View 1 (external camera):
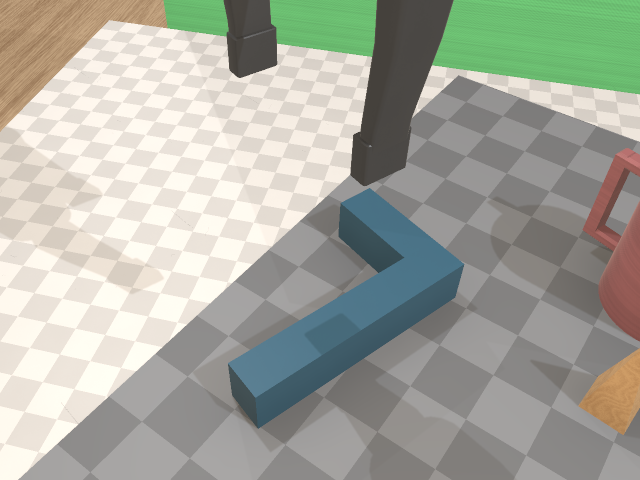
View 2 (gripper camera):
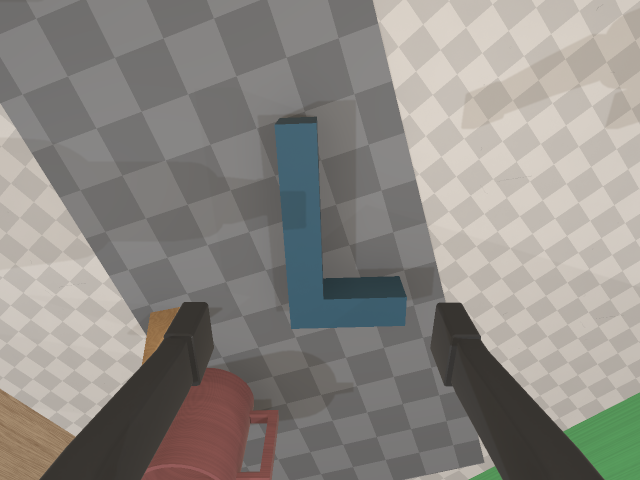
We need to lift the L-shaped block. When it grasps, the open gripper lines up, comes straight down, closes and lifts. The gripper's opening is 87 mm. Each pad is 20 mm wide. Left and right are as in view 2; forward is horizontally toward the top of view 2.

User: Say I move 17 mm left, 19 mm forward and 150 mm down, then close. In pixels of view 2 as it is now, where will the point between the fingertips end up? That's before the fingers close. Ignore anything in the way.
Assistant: [298, 178]

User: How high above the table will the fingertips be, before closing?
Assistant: 30 mm

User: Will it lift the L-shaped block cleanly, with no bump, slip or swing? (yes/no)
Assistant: yes

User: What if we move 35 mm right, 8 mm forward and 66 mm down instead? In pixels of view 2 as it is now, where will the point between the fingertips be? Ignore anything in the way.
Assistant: [387, 239]

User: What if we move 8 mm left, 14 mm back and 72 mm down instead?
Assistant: [307, 270]

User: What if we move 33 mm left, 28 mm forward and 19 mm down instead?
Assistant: [242, 241]
